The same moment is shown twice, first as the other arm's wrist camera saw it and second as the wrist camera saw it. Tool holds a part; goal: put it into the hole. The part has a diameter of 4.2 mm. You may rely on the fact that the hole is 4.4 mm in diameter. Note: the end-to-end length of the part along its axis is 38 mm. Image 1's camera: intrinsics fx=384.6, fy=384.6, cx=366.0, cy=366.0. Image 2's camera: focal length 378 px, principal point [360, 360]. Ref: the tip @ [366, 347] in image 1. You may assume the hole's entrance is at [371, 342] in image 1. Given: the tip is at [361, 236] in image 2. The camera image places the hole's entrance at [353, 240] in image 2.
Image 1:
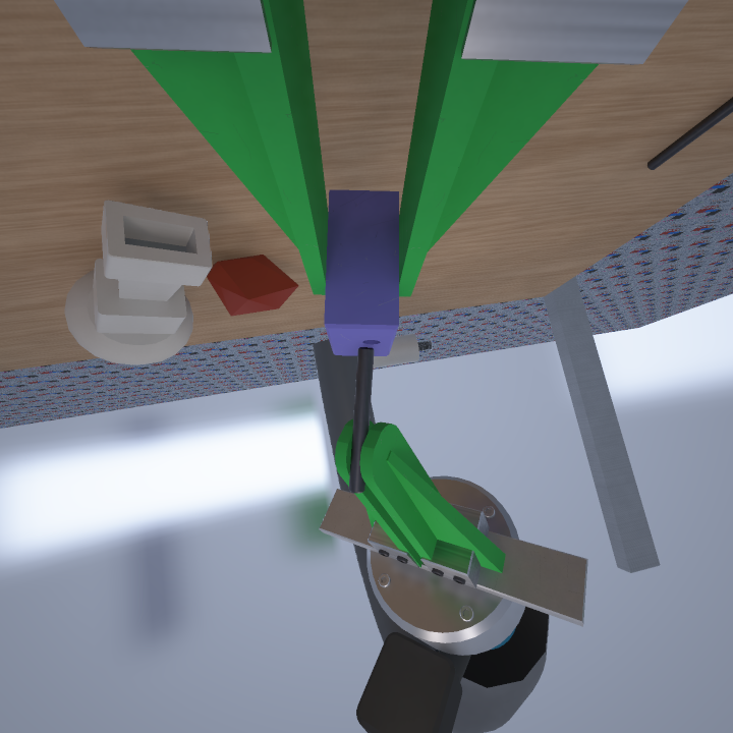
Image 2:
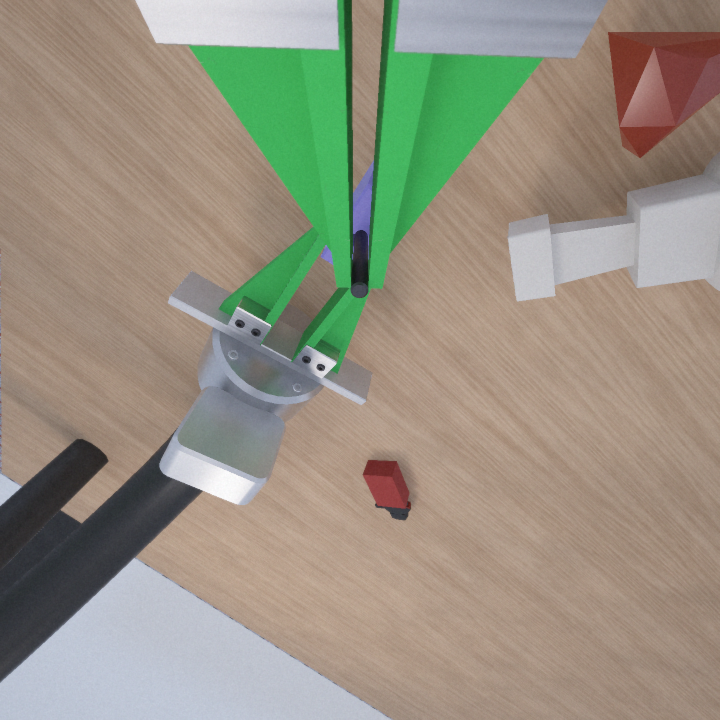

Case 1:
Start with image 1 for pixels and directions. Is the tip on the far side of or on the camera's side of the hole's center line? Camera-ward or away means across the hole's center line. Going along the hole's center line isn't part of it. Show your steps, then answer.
Image 1: tip at [366, 347], hole at [371, 342]
Image 2: tip at [361, 236], hole at [353, 240]
Let g be the gap along the axis, d the offset away from image 1's camera, and s the offset to the right in image 1
s ≈ -1.3 mm
In image 1 it looks 1.4 mm out along the axis: 0.97 g + 0.25 d = 1.4
In image 2 it looks -2.0 mm out along the axis: 0.5 g - 0.85 d - 0.19 s = -2.0
Solving: g = 0.7 mm, d = 3.0 mm
So: far side
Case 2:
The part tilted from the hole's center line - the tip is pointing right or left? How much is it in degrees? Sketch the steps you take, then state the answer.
Tip at [366, 347]
30 mm back along its center line: [358, 462]
If it were straight, that would be at [364, 466]
The difference has a component of 6.1 px left
At about 3.95 px/mm, that's 6.1 / 3.95 = 1.5 mm
Its tail end leans asin(1.5 / 30) = 3° that way, so its tip points right
So: right, 3 degrees
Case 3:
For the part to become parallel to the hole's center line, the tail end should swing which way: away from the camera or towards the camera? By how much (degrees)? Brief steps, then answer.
If it were straight, the part would be seen about 76° from end-on
It's seen about 88° from end-on
Its tail end leans 88 - 76 = 12° away from the camera, so its tip points towards the camera
So: towards, 12 degrees
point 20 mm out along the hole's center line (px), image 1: [370, 422]
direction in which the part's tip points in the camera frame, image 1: [0.07, -1.00, -0.02]
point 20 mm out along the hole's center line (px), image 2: [340, 274]
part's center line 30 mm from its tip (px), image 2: [359, 277]
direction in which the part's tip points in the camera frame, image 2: [0.01, -0.61, 0.80]
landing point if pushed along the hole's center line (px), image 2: [361, 235]
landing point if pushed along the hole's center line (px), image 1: [366, 345]
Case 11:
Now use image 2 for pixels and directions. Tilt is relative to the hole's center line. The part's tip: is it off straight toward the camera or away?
Away, by 11°.
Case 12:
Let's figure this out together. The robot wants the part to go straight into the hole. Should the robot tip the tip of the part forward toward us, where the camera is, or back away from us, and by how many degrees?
Forward toward us, 11 degrees.
